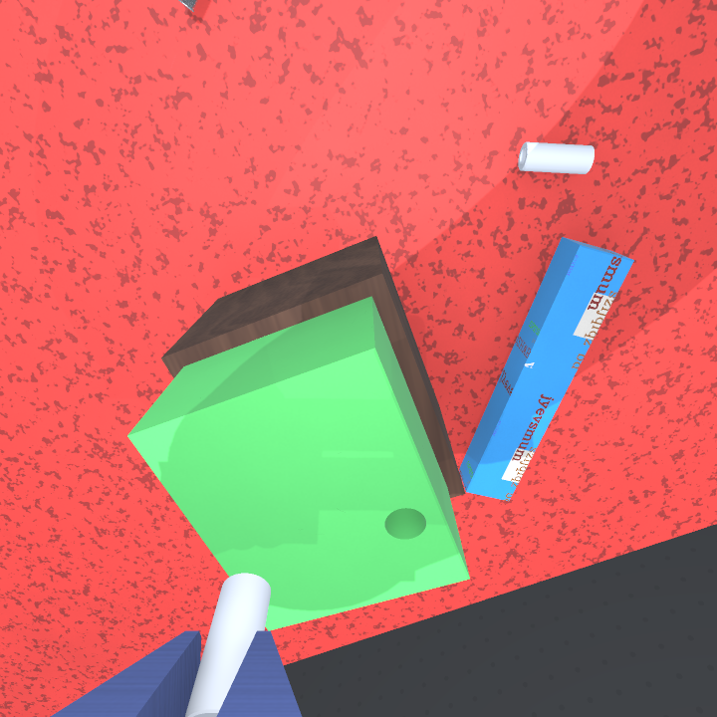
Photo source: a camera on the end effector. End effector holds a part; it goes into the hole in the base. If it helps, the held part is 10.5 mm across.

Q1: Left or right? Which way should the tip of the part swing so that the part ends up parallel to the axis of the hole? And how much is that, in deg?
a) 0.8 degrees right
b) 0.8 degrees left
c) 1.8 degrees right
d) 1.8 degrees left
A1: c
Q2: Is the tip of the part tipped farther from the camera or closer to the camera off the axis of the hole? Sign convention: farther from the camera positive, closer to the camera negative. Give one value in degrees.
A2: 0.2
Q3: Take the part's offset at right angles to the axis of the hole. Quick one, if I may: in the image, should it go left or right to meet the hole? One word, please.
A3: right
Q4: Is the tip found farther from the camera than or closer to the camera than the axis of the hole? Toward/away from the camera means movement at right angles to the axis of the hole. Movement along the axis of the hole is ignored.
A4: Closer
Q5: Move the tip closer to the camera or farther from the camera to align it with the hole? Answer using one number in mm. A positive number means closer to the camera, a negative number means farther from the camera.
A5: -6.4
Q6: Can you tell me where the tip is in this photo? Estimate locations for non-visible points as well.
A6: (246, 590)
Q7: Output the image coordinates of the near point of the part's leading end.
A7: (245, 573)
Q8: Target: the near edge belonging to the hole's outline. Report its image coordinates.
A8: (407, 508)
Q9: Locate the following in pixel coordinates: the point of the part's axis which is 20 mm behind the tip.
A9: (223, 690)
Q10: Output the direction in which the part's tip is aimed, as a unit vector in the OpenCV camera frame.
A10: [-0.02, -0.42, 0.91]
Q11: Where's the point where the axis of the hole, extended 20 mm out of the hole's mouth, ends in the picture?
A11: (412, 586)
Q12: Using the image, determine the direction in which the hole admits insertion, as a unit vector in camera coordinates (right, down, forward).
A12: [0.01, -0.42, 0.91]
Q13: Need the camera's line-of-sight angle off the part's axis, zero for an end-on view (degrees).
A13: 52.6 degrees
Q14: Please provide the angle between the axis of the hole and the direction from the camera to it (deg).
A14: 45.1 degrees
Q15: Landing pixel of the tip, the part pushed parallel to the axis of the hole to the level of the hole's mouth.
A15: (270, 498)
